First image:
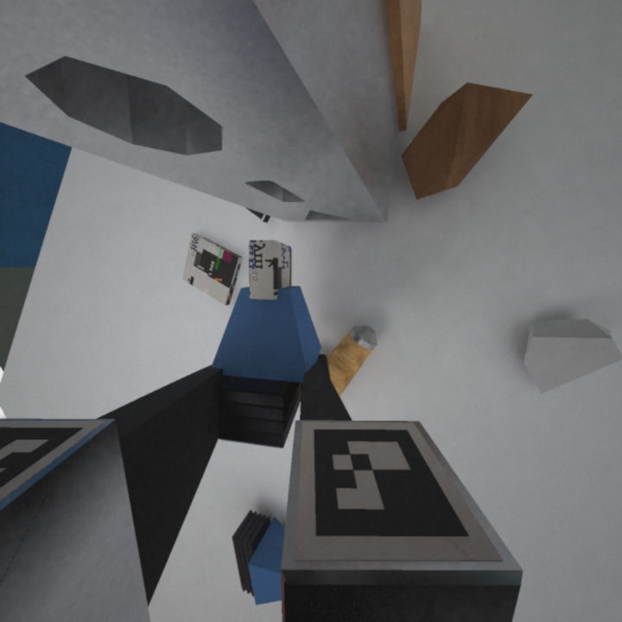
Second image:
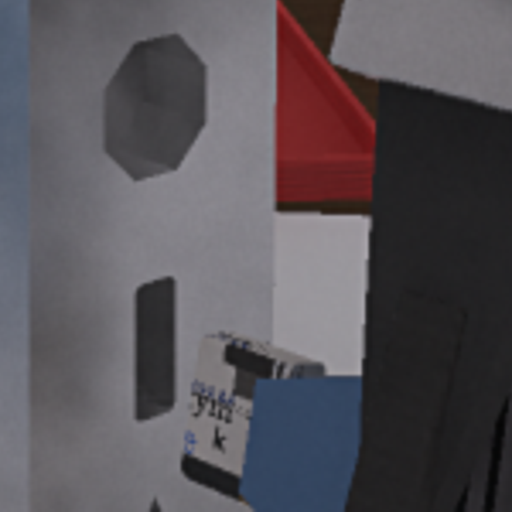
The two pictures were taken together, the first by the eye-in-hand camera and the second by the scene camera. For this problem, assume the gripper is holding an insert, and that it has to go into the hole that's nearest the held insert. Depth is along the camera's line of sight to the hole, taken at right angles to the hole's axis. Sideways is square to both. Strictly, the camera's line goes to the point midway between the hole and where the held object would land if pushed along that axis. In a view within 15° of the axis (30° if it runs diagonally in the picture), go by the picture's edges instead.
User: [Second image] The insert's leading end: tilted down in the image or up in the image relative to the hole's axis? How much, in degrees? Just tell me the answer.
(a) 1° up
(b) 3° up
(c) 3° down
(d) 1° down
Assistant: c

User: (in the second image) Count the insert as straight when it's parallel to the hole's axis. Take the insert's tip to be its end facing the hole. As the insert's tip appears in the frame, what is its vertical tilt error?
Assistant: Tip tilted down

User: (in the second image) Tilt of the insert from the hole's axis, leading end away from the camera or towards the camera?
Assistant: towards

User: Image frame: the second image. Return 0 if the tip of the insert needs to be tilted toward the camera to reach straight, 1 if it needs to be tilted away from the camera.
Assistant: 1

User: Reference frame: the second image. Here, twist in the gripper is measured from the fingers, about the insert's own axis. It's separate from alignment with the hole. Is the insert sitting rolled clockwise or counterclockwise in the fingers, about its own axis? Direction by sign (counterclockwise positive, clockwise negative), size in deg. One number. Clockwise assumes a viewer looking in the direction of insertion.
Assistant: +9

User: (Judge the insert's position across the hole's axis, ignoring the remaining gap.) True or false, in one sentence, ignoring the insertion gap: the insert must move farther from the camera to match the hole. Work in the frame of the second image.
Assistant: True, it must move farther from the camera.

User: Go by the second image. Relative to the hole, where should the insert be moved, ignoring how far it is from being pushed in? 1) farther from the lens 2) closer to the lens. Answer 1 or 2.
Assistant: 1

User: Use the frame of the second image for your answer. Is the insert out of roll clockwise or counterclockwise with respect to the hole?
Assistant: clockwise

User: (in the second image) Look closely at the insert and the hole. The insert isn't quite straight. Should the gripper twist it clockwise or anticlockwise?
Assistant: anticlockwise
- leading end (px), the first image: (272, 243)
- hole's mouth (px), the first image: (278, 193)
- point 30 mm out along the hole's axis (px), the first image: (275, 289)
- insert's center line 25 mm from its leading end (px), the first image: (273, 316)
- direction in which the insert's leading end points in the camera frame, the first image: [0.02, -0.98, -0.17]
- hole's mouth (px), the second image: (155, 349)
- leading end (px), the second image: (207, 403)
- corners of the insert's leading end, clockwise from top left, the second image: (201, 334), (235, 333), (214, 471), (179, 474)
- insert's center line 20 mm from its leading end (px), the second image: (311, 444)
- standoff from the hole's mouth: 15.0 mm
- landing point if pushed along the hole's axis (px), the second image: (139, 371)
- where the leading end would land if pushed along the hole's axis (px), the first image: (273, 195)

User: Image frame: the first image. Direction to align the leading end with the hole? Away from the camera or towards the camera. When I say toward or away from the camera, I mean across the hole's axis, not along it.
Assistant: towards

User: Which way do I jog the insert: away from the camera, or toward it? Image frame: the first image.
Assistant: toward
